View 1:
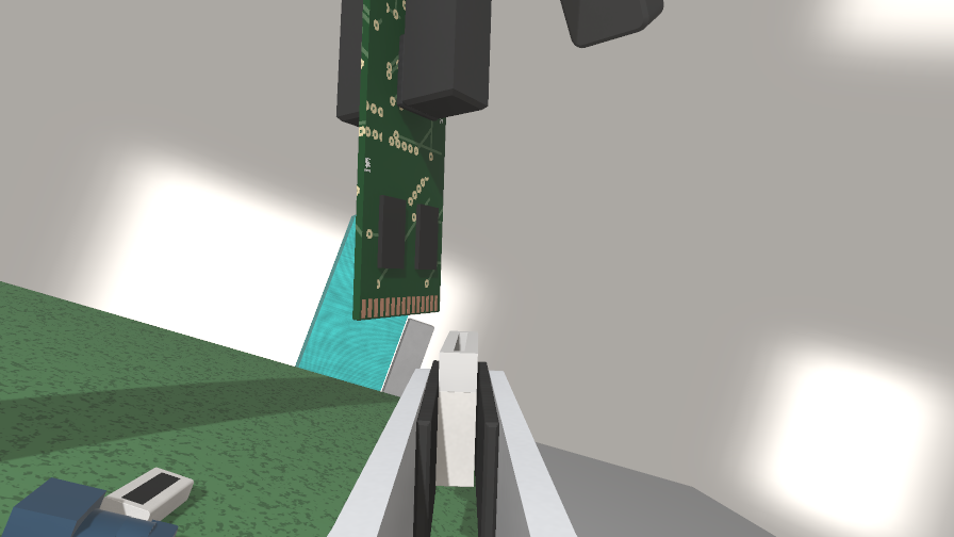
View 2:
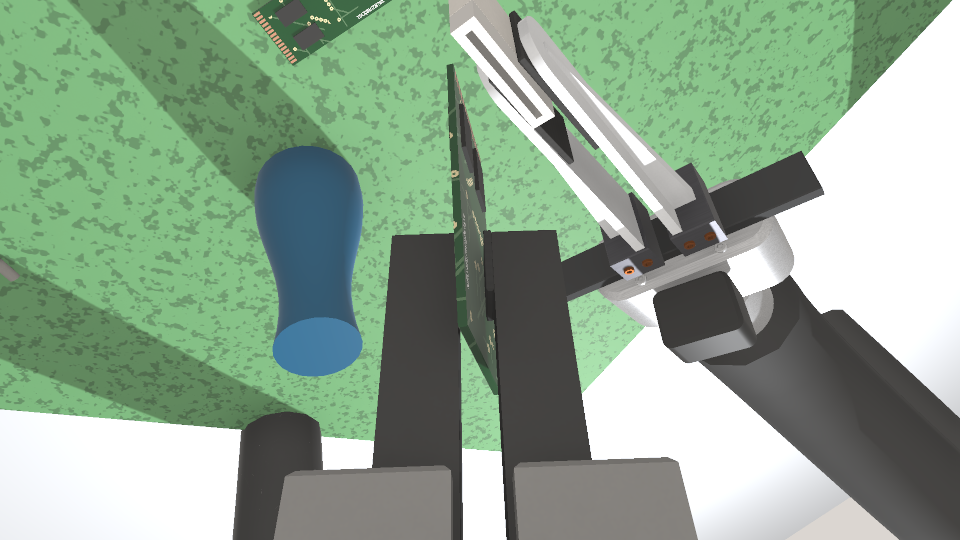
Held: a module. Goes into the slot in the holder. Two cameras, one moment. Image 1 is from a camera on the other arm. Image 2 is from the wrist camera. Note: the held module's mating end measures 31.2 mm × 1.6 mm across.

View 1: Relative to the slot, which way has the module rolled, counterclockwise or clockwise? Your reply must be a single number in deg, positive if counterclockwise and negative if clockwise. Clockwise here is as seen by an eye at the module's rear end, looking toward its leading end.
-24.9

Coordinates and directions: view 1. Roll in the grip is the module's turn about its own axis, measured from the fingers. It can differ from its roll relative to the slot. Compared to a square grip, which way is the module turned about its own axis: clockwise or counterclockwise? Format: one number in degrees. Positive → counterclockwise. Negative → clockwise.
11.1

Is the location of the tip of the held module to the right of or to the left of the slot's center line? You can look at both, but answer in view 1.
left

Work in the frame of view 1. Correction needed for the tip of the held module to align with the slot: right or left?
right

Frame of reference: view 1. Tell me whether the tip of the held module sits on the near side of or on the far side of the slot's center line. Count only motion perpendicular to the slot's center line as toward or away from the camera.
far side

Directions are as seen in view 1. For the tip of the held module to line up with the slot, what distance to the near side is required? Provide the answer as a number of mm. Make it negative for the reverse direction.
1.7
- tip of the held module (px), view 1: [401, 315]
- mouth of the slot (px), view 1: [461, 340]
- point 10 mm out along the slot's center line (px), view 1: [463, 293]
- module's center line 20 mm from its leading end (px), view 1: [404, 221]
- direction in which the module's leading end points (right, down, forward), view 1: [-0.03, 1.00, 0.00]
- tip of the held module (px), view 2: [465, 115]
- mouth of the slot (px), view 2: [506, 78]
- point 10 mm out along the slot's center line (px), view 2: [510, 103]
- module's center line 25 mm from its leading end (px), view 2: [470, 186]
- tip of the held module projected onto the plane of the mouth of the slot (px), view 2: [464, 103]
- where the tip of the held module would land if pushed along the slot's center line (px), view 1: [400, 338]

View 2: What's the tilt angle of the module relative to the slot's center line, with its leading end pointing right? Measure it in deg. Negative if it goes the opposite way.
0.0
